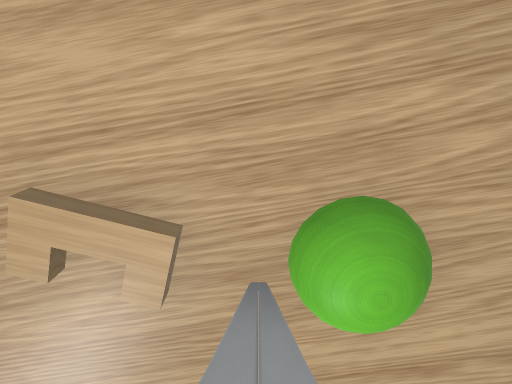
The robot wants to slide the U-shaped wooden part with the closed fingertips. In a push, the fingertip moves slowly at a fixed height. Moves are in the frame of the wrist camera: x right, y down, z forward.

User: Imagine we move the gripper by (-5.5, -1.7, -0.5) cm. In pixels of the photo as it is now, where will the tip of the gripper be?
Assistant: (147, 254)

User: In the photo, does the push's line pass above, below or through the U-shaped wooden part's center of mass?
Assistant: Through it

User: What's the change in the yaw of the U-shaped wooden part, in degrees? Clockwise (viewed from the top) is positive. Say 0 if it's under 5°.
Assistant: 0

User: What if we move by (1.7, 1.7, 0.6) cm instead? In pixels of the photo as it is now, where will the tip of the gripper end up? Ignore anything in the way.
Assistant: (290, 314)

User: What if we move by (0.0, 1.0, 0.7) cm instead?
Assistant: (258, 301)
